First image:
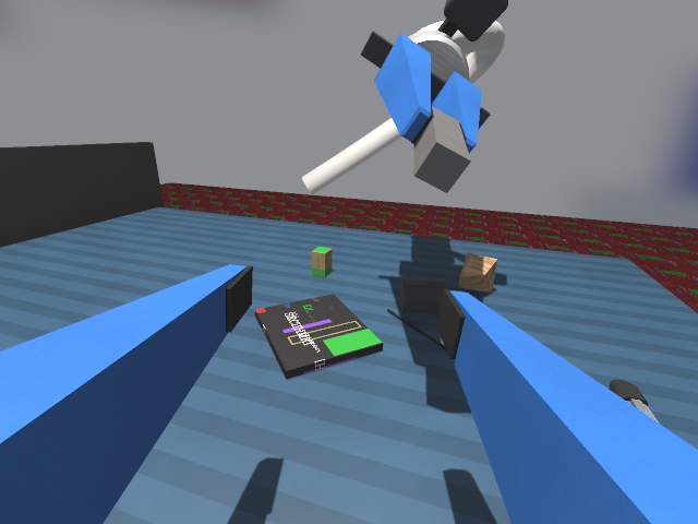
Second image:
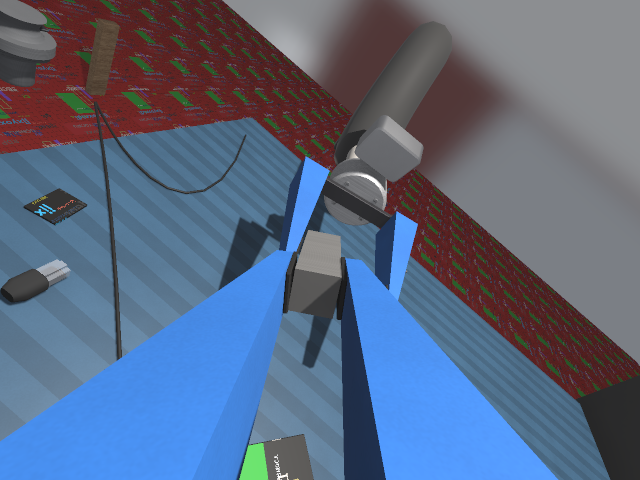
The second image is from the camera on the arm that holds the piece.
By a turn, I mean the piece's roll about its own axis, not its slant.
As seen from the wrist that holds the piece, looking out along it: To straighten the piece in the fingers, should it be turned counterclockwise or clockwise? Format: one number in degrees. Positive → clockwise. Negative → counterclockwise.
-4
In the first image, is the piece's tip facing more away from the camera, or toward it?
Toward
